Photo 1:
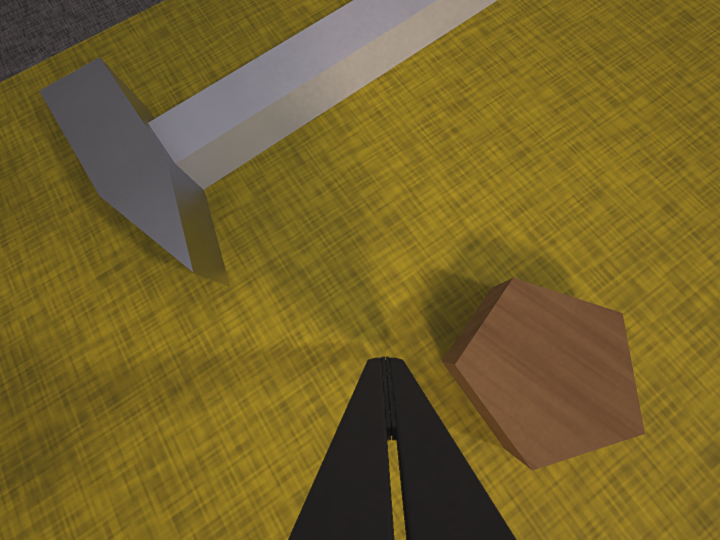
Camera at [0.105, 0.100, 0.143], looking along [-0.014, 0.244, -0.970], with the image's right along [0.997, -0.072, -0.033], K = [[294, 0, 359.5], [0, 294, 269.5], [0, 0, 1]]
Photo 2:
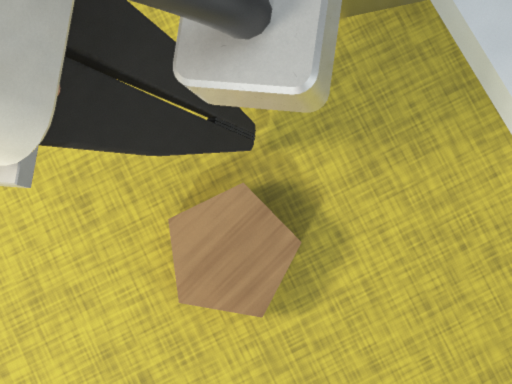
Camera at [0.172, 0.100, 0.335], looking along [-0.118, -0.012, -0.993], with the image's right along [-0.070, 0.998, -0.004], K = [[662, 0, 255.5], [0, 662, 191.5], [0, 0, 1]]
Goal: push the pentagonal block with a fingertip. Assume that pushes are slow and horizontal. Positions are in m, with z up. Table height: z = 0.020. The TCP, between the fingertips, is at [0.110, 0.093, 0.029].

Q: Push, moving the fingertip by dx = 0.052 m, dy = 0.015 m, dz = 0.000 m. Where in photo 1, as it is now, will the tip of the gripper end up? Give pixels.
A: [518, 311]

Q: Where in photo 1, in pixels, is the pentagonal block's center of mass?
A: [536, 365]

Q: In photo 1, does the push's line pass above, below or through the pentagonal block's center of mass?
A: Above it

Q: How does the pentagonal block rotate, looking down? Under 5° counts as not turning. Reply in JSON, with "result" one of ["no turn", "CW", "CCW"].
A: {"result": "CW"}

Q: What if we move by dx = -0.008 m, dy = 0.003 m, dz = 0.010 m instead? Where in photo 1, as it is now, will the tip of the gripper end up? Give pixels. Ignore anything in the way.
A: [363, 356]

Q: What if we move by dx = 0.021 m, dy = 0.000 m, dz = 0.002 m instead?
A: [442, 358]

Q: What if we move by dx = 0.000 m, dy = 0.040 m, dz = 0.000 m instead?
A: [375, 258]

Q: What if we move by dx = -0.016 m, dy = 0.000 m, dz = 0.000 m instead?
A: [342, 365]
